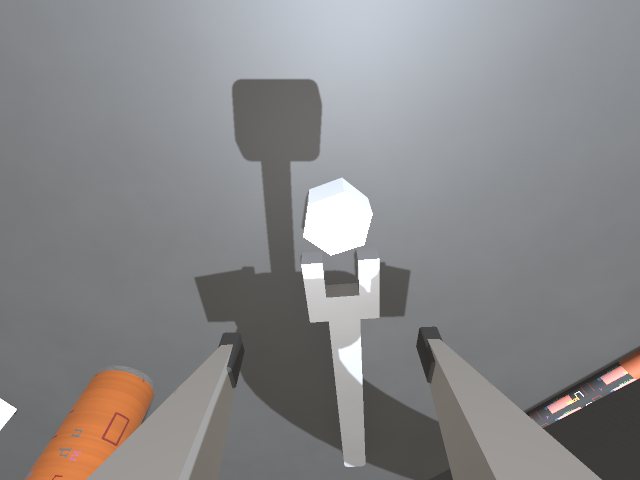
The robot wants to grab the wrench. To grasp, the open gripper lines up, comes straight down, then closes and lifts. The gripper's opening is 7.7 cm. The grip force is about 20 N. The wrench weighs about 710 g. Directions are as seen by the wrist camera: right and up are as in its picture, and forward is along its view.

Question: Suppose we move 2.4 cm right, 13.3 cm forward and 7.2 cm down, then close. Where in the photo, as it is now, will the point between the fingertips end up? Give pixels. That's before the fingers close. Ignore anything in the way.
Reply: (353, 376)

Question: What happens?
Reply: It's held firmly, and lifts cleanly.

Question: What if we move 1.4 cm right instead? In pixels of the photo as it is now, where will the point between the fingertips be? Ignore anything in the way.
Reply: (360, 339)

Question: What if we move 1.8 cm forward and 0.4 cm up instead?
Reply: (328, 319)

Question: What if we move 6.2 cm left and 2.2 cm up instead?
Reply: (189, 289)

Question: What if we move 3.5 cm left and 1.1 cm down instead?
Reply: (250, 363)

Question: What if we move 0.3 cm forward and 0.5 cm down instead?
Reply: (329, 348)

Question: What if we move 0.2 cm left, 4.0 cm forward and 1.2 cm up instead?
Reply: (324, 296)
